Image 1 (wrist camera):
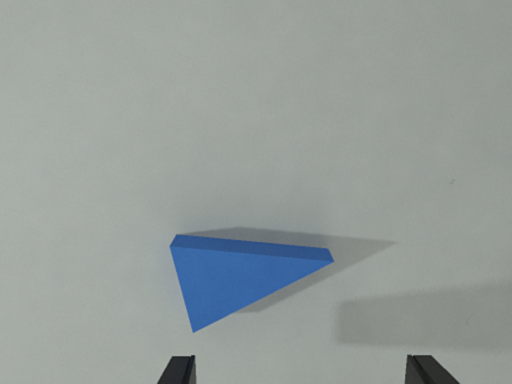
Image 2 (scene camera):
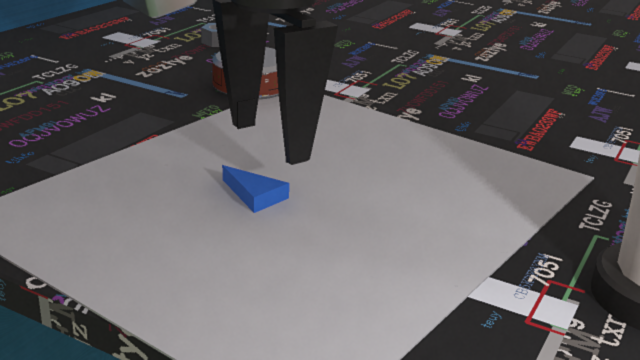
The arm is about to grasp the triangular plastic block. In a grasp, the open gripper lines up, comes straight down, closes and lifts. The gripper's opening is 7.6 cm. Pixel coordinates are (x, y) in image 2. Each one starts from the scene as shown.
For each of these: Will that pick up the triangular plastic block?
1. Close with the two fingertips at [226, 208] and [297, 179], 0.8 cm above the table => Yes
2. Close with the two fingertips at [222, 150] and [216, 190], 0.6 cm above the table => No
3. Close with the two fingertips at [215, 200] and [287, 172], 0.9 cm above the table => Yes
